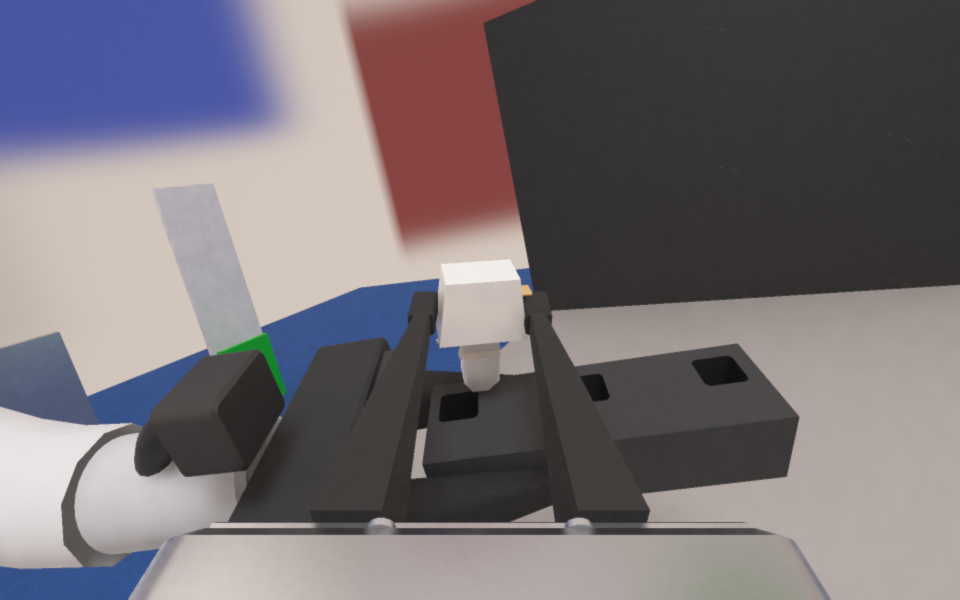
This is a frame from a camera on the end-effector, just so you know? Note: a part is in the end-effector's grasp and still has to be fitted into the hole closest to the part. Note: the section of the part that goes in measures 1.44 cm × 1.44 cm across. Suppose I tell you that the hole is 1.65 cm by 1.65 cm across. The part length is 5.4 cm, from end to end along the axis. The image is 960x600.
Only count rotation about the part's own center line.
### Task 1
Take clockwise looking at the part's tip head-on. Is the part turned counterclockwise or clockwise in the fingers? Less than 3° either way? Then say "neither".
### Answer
Clockwise
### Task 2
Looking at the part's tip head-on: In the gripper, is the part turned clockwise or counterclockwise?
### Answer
Clockwise
